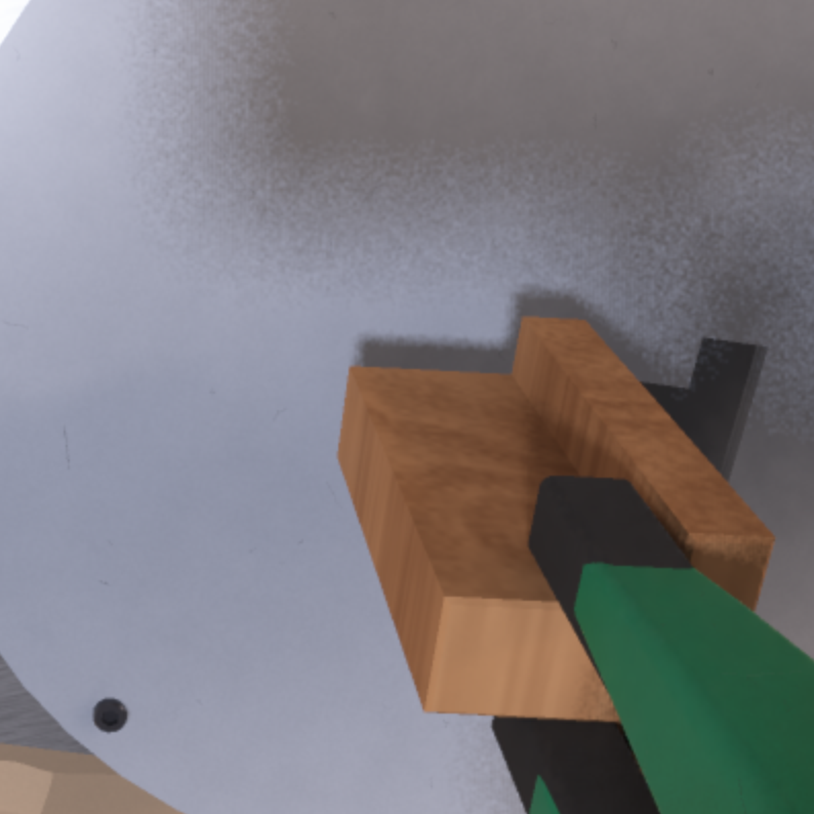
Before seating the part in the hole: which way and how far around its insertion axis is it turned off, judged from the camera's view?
counterclockwise 6°

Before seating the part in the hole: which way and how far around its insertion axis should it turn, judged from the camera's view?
clockwise 6°

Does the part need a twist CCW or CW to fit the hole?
It needs a 6° twist CW.

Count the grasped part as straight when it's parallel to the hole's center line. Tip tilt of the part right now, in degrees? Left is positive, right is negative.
-2°

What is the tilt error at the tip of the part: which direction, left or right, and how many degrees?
Right, 2°

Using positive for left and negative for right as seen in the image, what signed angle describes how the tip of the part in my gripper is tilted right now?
-2°

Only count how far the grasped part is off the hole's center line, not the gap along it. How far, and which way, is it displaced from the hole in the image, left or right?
38.4 mm left

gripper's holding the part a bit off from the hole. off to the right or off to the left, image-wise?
to the left

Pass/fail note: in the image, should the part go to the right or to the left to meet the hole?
To the right

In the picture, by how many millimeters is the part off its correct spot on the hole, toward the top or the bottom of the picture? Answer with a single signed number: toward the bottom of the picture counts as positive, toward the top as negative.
-11.1 mm

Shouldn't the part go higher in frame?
No

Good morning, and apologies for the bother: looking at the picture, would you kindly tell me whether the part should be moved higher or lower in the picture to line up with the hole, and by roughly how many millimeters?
Lower, by 11.1 mm

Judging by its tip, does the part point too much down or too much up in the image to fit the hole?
up

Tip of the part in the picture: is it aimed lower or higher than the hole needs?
higher

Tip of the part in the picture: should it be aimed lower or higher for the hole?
lower
